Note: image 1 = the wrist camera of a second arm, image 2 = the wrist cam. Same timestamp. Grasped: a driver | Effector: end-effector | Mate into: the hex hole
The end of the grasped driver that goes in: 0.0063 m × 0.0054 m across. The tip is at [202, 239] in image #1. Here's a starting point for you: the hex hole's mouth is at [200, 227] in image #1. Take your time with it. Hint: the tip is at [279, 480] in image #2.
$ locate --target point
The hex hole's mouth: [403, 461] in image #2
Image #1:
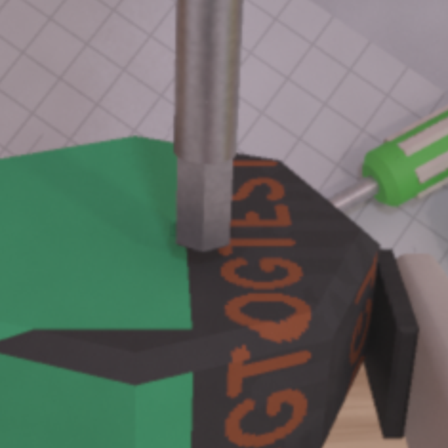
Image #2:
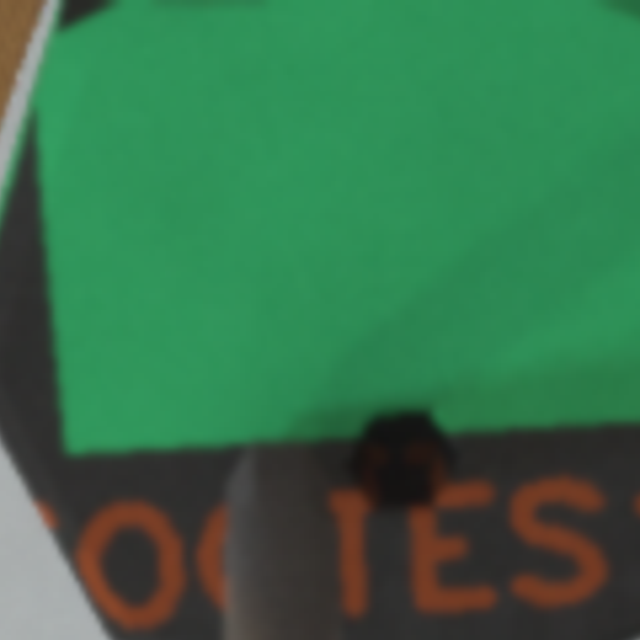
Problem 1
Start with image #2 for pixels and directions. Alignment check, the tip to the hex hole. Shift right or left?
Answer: right

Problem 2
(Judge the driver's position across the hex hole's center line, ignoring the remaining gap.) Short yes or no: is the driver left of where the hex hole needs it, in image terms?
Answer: Yes

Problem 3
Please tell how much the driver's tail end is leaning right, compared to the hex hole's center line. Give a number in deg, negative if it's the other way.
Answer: 0
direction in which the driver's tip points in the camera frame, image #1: [0.00, 0.85, 0.53]
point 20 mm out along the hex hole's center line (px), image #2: [417, 587]
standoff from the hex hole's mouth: 3 mm
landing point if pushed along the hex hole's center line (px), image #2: [278, 464]
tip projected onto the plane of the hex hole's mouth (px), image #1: [201, 262]
